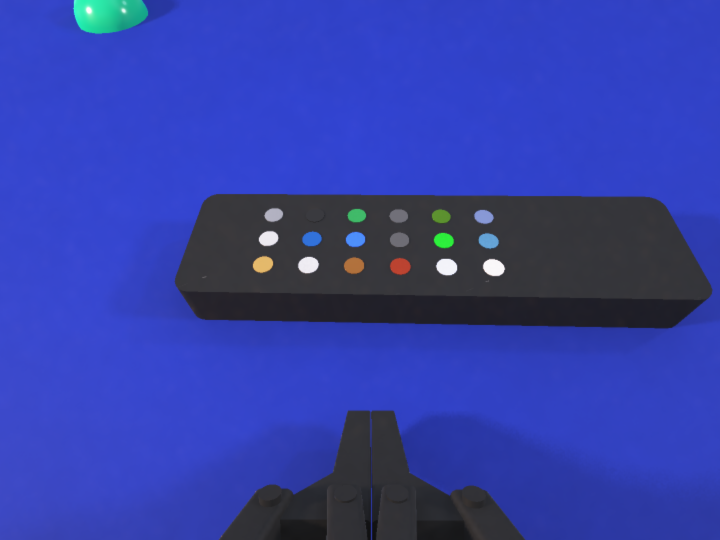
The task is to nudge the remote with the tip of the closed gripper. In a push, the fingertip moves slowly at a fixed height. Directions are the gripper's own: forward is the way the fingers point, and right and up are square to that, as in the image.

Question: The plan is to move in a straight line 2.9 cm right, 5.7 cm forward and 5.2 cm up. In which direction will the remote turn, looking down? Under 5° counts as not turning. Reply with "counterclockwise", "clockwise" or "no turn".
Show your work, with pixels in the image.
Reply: The push goes from (370, 432) to (442, 232).
In the image, it goes mostly up.
The center of mass is at (429, 256).
The push's line passes through the center of mass.
Pushing up, through the center of mass, slides it with almost no turn.
Answer: no turn

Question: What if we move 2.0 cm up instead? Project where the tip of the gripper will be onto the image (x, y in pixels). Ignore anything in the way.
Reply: (370, 366)

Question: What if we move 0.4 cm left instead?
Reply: (357, 432)

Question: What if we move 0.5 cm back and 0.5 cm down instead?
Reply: (371, 458)
